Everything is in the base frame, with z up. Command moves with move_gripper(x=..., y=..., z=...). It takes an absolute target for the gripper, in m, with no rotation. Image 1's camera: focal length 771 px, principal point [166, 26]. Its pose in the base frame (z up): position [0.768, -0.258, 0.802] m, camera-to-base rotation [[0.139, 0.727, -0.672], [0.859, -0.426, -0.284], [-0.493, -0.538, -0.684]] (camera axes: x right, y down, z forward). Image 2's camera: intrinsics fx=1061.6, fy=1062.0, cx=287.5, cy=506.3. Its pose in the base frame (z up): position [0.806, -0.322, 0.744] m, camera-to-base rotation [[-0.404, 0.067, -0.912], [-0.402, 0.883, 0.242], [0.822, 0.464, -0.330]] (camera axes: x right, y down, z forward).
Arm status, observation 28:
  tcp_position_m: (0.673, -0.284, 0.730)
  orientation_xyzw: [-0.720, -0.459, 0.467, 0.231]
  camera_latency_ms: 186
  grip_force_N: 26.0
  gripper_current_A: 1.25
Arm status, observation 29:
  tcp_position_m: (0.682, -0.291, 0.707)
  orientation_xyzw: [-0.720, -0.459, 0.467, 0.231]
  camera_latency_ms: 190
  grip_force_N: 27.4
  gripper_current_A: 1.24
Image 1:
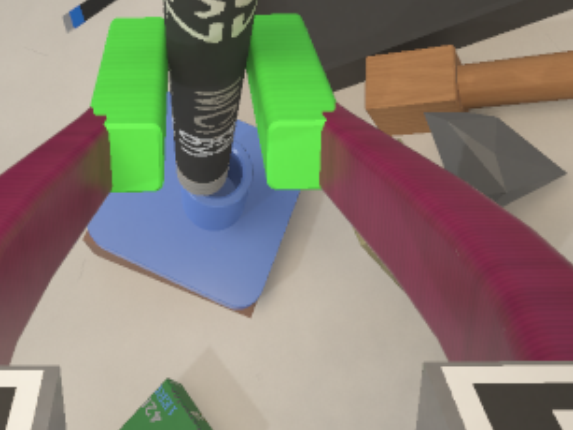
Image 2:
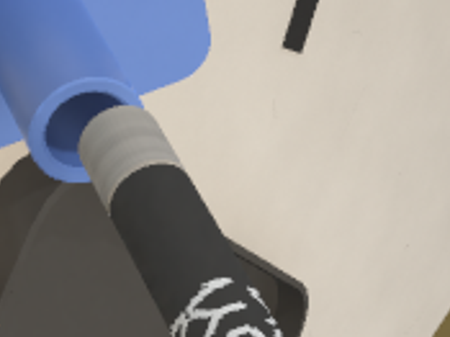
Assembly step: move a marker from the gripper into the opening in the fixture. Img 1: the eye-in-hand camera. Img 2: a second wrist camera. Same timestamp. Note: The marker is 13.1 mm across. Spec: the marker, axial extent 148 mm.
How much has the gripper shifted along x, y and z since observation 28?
(0.009, -0.007, -0.023)
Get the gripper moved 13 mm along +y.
move_gripper(x=0.682, y=-0.278, z=0.707)
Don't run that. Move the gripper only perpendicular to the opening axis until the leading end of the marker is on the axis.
move_gripper(x=0.681, y=-0.287, z=0.706)
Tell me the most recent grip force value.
27.4 N
